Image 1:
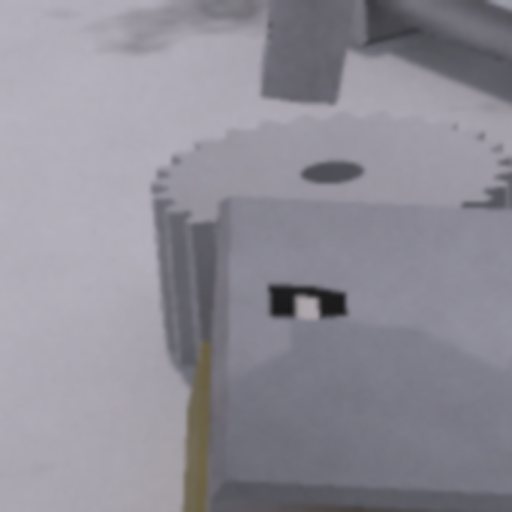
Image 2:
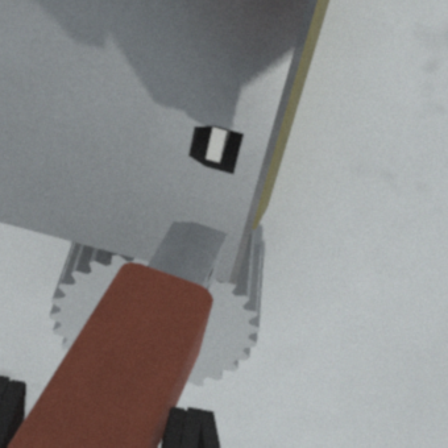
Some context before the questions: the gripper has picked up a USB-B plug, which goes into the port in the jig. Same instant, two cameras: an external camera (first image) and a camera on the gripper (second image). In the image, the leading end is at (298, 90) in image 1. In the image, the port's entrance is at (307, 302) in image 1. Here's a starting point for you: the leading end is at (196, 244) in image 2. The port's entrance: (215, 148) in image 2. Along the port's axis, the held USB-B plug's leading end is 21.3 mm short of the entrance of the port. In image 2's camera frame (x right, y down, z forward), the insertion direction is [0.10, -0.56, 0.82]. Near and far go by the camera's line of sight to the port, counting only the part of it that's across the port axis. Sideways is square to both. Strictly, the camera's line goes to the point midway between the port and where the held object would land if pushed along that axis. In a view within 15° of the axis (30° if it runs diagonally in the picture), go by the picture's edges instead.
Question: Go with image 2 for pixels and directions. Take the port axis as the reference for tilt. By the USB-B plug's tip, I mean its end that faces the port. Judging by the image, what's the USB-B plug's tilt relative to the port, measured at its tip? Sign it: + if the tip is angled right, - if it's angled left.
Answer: 6°
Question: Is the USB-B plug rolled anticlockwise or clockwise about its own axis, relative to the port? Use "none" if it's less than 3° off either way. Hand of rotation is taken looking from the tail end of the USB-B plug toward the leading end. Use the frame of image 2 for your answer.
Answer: none
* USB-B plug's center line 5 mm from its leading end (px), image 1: (306, 38)
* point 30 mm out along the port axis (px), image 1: (327, 0)
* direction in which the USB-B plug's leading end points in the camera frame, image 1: [-0.16, 0.85, 0.50]
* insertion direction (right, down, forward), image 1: [-0.05, 0.86, 0.50]
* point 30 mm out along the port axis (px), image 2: (162, 287)
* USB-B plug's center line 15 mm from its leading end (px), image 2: (152, 327)
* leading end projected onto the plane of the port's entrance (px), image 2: (228, 152)
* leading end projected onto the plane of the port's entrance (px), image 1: (285, 300)
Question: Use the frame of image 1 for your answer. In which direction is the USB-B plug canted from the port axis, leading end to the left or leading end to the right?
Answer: left
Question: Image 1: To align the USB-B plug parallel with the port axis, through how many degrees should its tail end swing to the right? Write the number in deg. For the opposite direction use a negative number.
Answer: -6
